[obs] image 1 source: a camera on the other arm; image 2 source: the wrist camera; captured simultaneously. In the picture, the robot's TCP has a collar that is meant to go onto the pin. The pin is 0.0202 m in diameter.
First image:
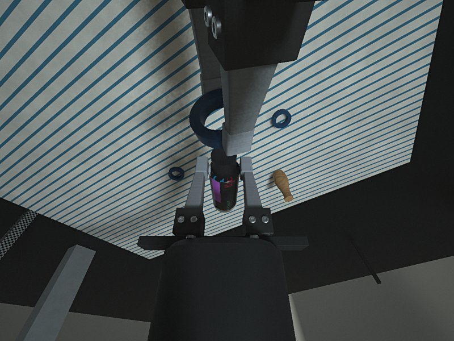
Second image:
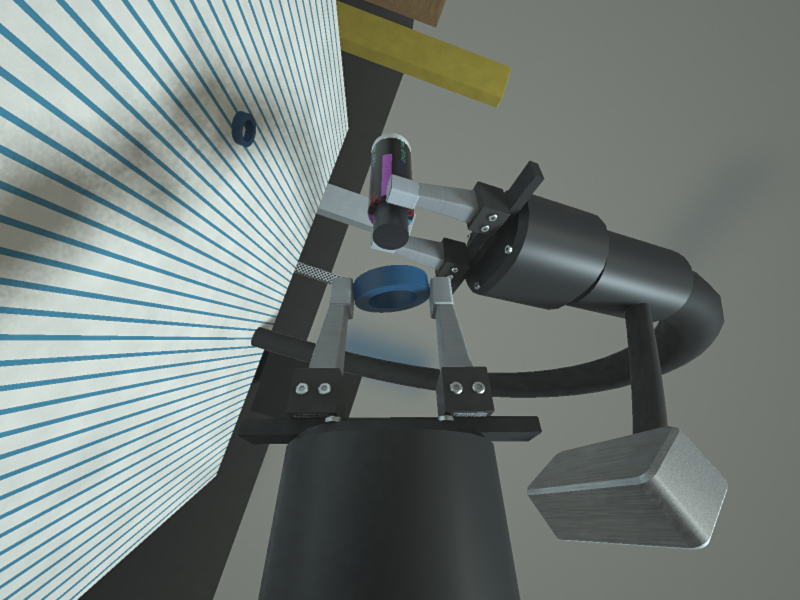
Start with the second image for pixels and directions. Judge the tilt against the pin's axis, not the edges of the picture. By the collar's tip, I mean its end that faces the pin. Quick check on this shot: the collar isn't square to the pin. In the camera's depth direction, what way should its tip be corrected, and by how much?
Away from the camera, 14°
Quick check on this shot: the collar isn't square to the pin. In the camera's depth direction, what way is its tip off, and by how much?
Toward the camera, 14°
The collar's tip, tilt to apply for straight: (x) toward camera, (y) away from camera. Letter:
y
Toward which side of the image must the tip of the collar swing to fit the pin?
Right
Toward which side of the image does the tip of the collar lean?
Left
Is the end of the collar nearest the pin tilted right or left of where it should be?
left
